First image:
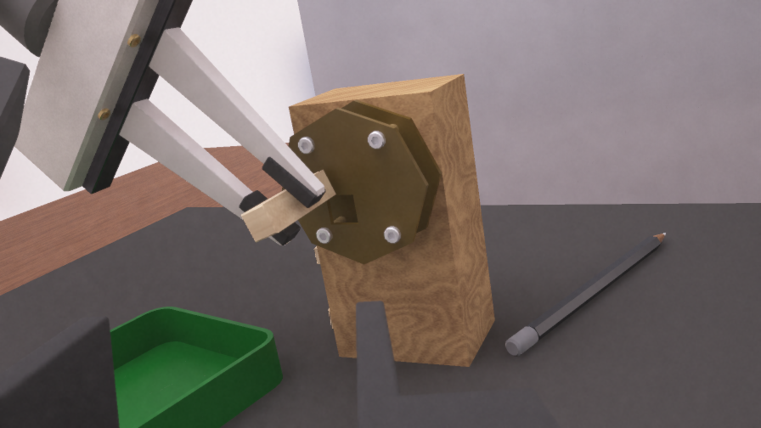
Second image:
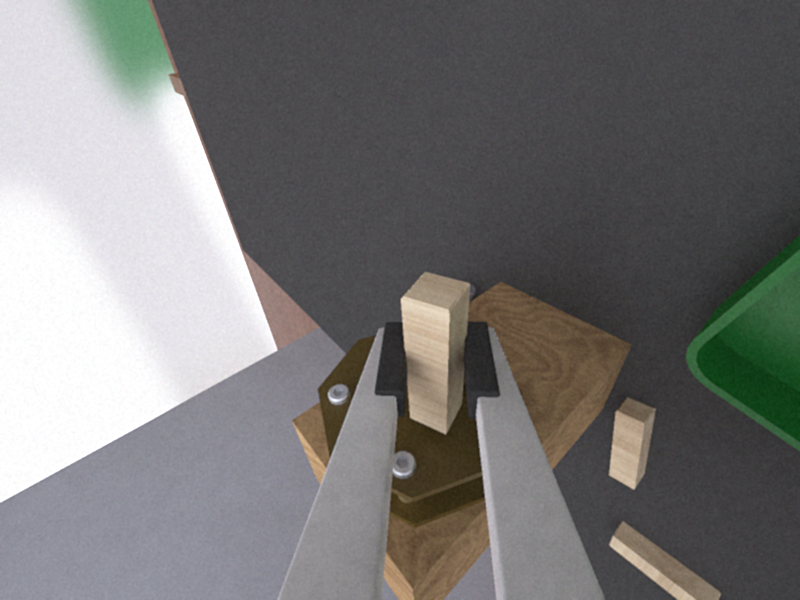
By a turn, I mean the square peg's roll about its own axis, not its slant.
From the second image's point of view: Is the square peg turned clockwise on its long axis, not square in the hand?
Yes
